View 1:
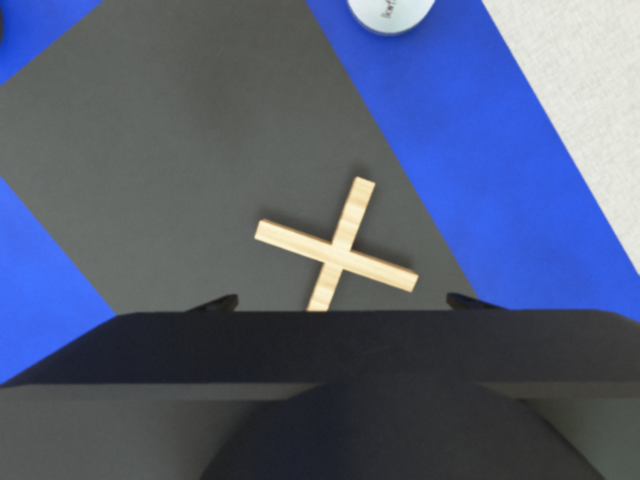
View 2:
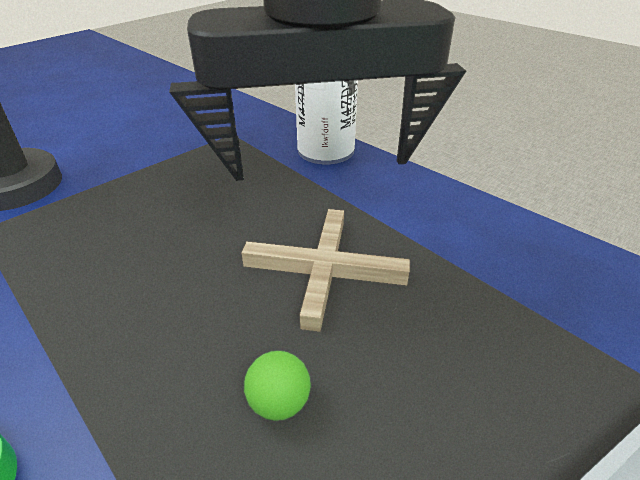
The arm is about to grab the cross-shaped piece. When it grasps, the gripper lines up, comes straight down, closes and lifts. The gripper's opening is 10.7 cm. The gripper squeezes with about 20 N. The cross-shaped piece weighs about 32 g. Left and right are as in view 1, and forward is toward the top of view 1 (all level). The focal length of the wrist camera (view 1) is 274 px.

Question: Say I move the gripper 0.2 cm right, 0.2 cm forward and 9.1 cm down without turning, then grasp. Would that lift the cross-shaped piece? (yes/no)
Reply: yes

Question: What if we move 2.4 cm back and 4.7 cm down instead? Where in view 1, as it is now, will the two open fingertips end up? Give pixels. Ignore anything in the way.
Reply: (260, 305) and (413, 304)

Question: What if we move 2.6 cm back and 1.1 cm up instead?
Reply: (234, 358) and (451, 357)

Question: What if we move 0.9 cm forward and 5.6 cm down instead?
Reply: (261, 255) and (411, 254)

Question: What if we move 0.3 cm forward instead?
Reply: (238, 293) and (446, 292)

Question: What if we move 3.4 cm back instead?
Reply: (241, 358) and (440, 357)

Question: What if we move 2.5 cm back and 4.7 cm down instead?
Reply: (260, 306) and (413, 305)

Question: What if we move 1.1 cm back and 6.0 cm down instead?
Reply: (263, 282) and (408, 280)

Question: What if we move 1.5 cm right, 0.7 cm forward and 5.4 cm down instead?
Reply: (282, 260) and (434, 259)
